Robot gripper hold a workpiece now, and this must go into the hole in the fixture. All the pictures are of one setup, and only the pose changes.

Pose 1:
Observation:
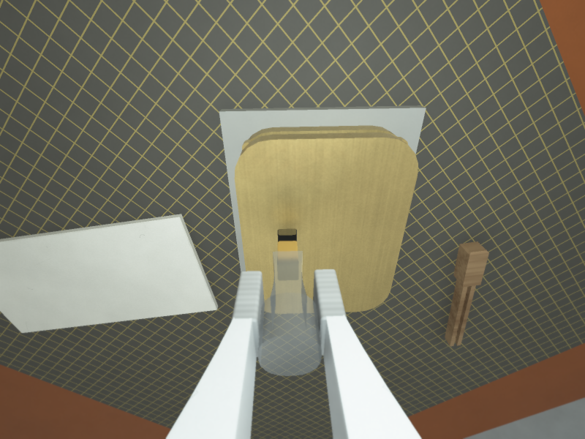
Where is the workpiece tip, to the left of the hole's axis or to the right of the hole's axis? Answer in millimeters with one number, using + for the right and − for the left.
0.0

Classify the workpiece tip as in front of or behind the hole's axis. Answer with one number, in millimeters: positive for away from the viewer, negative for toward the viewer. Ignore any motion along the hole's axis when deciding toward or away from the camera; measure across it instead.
0.0

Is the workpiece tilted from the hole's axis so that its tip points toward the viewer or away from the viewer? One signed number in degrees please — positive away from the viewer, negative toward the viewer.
0
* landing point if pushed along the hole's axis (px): [287, 236]

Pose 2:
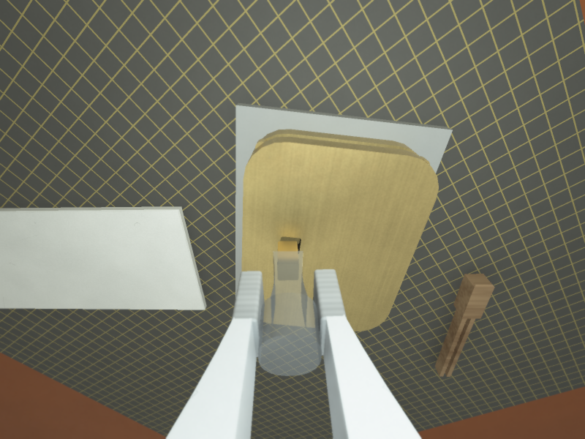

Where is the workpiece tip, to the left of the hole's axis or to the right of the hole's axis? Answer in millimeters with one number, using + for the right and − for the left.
-1.0

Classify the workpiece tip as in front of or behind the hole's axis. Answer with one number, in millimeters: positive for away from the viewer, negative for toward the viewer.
0.7

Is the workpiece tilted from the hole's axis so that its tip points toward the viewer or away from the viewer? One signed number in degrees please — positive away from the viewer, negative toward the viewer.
0
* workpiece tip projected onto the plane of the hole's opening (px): [287, 246]

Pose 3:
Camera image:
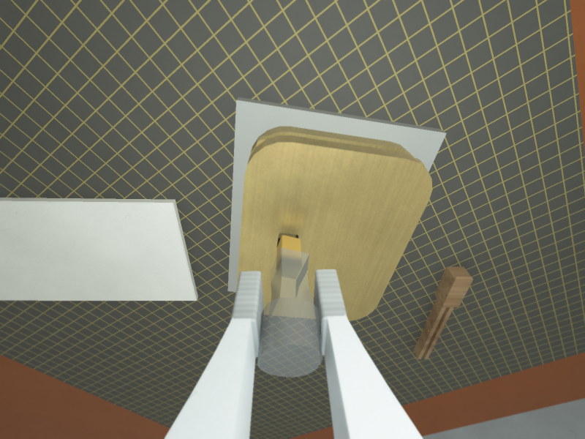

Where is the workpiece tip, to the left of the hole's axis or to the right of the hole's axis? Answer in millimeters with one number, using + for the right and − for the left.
0.4

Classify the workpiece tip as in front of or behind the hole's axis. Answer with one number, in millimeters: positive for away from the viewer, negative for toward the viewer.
-2.2

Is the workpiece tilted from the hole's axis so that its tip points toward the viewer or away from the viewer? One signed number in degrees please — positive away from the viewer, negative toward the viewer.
-3
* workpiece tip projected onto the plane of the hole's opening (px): [288, 237]

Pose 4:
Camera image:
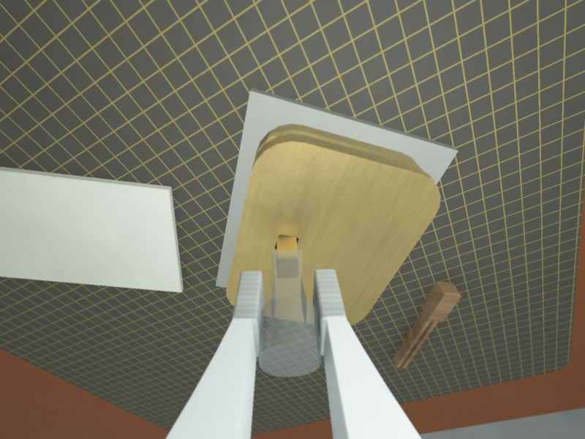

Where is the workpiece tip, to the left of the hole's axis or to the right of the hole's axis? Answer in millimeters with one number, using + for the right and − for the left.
0.1

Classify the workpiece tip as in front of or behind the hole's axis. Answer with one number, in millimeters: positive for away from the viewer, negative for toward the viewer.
0.0

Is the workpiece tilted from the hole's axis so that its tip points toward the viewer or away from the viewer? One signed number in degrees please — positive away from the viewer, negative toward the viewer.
-1
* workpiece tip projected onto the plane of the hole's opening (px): [286, 243]

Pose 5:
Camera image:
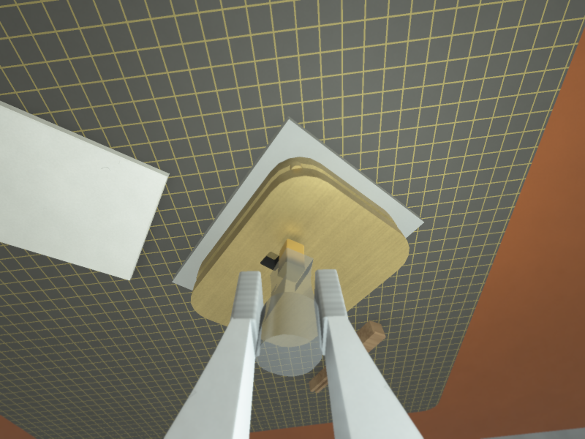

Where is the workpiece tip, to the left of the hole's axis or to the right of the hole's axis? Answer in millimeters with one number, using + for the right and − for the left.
8.7

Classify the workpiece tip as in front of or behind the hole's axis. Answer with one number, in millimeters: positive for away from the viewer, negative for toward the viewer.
-8.7

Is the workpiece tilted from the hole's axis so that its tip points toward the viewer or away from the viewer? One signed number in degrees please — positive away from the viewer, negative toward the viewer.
2
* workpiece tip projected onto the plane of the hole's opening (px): [291, 244]

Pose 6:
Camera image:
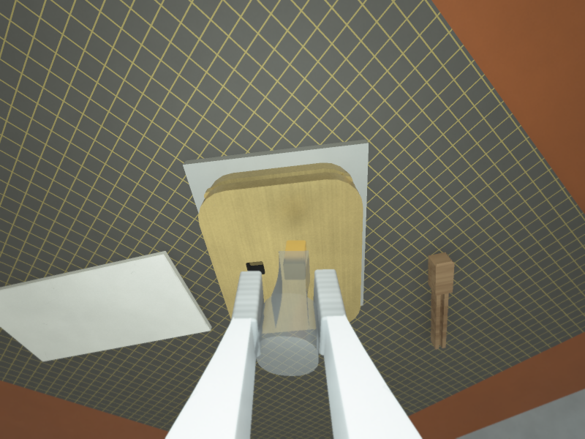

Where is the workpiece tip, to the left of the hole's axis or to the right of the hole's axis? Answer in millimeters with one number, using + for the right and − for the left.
18.4

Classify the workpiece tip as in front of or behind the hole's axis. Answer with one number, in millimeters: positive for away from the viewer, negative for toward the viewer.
-22.9

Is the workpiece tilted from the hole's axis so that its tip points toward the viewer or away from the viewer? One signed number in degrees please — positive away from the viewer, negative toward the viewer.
-1
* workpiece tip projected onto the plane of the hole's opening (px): [295, 231]

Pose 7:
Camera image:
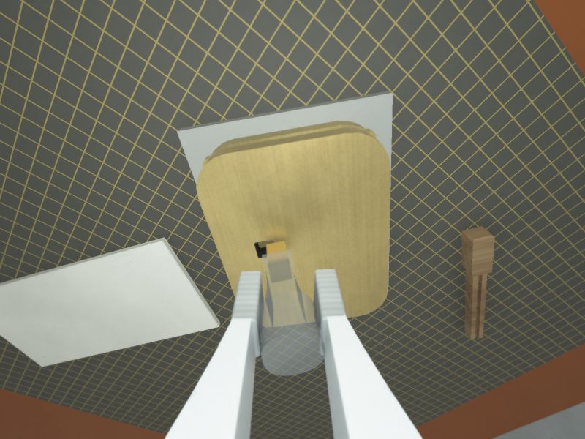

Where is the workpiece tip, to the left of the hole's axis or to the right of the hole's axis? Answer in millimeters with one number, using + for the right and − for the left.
4.7

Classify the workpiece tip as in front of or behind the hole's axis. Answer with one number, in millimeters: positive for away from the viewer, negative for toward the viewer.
-1.4

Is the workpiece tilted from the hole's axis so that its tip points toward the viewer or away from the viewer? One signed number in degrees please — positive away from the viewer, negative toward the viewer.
2
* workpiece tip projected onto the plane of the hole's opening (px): [276, 247]

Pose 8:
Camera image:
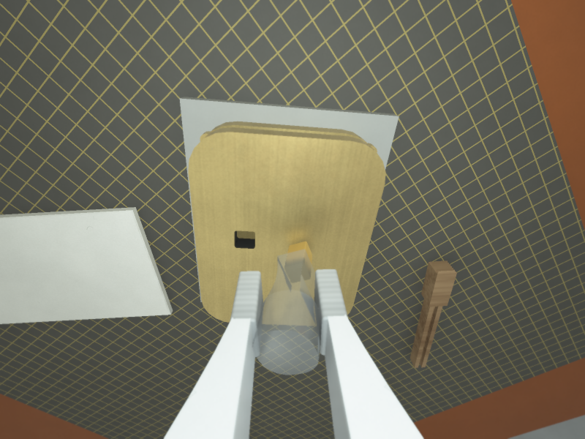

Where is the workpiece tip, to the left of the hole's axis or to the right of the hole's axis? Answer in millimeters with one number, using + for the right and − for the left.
23.8

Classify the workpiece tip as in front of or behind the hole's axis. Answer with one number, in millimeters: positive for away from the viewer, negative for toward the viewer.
3.5

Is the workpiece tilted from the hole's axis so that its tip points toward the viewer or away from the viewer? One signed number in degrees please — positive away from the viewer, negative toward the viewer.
0
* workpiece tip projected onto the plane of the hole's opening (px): [300, 249]
